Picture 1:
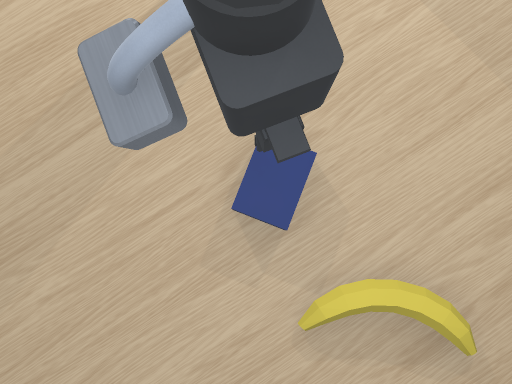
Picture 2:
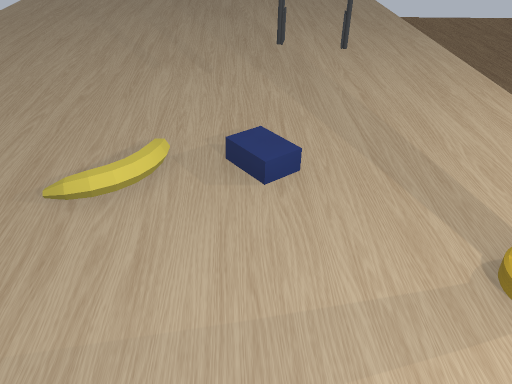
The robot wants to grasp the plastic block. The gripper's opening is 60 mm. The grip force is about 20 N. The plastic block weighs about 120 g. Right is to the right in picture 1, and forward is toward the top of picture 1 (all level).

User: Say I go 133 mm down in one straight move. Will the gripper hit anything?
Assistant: Yes.
